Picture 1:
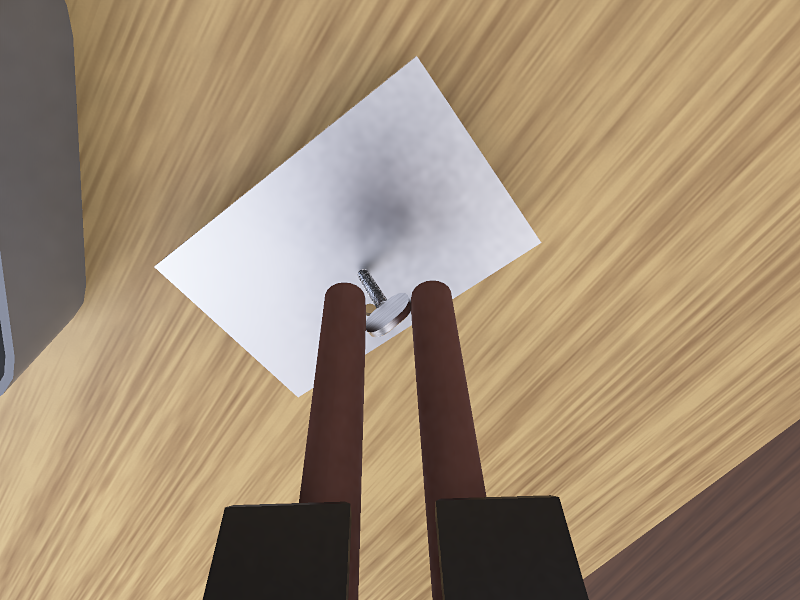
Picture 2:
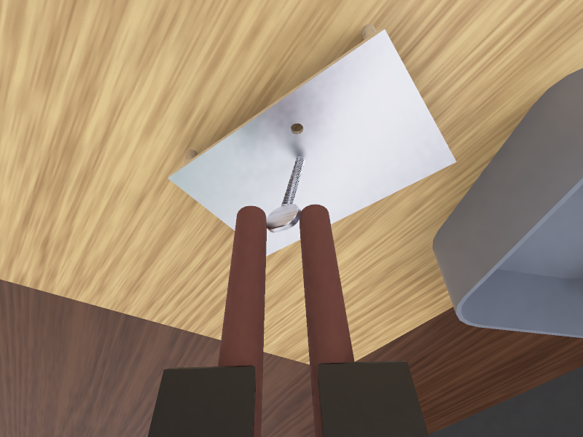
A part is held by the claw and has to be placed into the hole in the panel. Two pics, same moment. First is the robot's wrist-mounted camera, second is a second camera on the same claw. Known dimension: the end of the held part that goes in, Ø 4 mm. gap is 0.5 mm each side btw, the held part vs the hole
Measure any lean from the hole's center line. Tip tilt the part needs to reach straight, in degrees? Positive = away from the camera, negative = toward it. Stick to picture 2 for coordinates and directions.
+4°
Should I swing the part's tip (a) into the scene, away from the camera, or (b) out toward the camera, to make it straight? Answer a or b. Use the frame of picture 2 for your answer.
a
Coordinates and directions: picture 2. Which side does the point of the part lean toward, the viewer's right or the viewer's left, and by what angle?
The viewer's right, 15°
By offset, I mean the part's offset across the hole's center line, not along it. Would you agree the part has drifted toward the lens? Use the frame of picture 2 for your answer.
No
